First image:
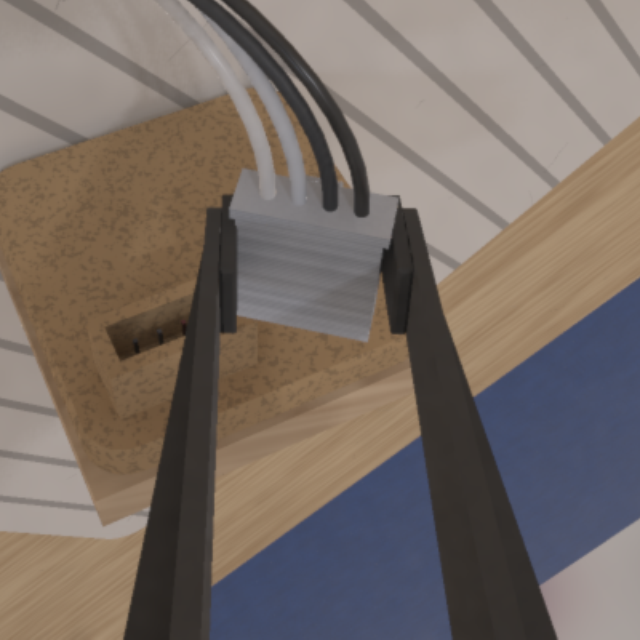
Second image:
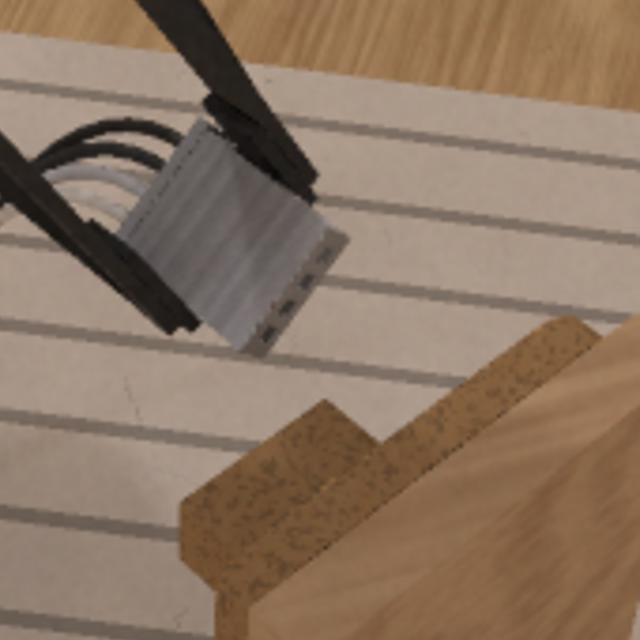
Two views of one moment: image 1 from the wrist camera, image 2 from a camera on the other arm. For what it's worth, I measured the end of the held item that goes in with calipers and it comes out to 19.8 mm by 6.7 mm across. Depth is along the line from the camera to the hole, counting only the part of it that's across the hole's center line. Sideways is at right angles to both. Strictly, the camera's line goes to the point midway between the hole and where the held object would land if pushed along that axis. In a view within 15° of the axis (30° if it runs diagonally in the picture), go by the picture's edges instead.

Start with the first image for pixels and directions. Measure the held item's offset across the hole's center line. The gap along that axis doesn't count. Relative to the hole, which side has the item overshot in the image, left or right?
Right

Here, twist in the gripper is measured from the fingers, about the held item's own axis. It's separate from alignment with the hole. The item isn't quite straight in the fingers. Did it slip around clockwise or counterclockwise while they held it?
It slipped around clockwise, 14 degrees.

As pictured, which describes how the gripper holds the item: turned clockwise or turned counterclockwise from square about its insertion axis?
It's held turned clockwise from square.

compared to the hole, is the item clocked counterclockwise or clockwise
clockwise

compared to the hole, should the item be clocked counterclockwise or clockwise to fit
counterclockwise

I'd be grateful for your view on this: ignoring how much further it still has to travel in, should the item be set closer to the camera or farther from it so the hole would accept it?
farther
